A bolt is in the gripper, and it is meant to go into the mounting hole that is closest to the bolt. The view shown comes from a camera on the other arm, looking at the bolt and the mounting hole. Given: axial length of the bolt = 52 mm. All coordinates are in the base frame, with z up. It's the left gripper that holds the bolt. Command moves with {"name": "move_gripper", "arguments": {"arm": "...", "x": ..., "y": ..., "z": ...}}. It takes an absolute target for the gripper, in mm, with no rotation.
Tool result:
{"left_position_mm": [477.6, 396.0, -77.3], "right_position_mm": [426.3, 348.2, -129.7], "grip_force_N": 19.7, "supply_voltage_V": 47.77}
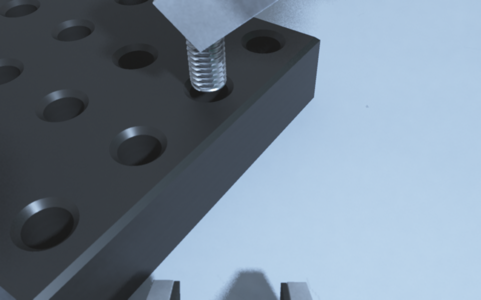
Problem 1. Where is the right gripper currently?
[426.3, 348.2, -129.7]
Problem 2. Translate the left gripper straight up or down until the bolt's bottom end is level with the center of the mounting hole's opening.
{"name": "move_gripper", "arguments": {"arm": "left", "x": 477.6, "y": 396.0, "z": -79.4}}
